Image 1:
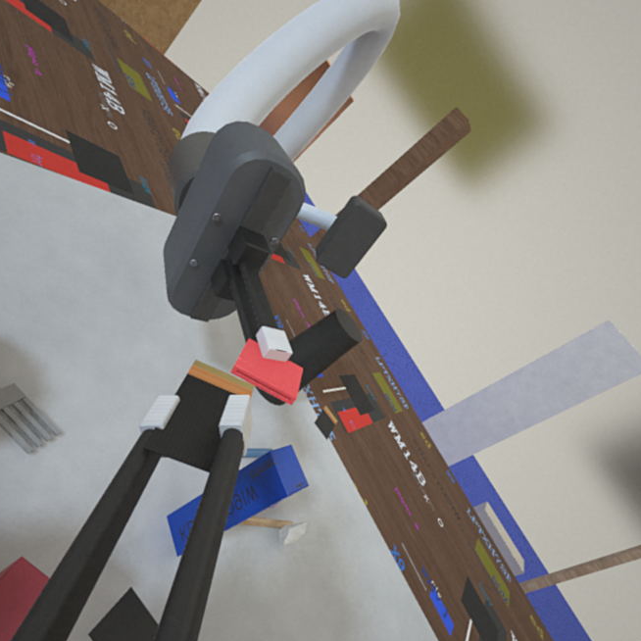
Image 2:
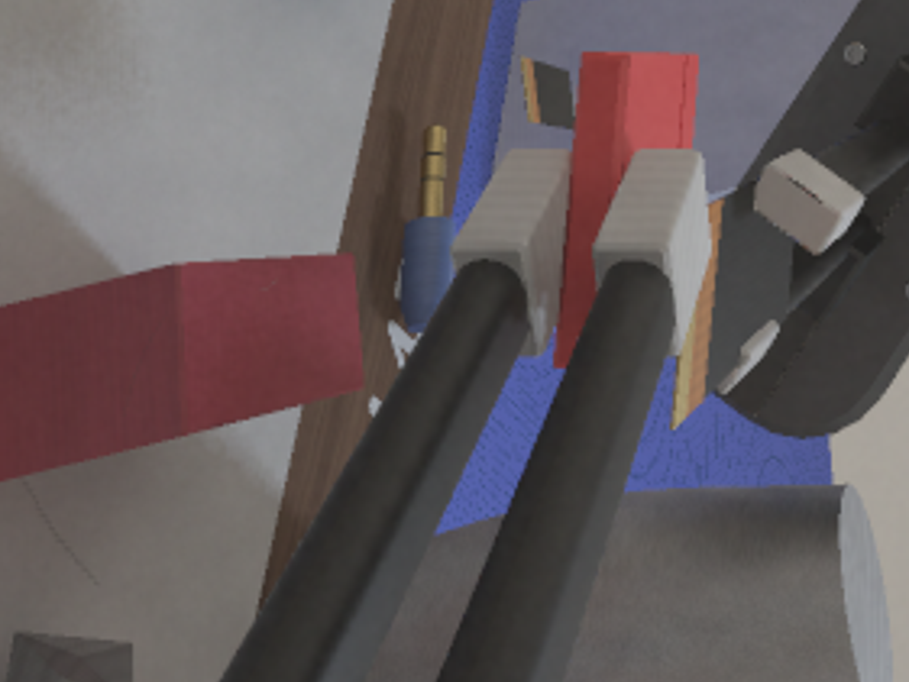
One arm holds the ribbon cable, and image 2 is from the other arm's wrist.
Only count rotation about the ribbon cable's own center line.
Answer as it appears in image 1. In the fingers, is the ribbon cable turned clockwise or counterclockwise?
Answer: Clockwise
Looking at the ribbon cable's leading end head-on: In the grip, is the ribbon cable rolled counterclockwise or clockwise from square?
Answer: Counterclockwise
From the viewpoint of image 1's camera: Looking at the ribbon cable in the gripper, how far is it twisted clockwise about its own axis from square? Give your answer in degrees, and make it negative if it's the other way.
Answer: 29
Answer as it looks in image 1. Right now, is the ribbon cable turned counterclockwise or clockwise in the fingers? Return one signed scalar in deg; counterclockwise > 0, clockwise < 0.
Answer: -29
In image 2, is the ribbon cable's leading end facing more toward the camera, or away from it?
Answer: Toward
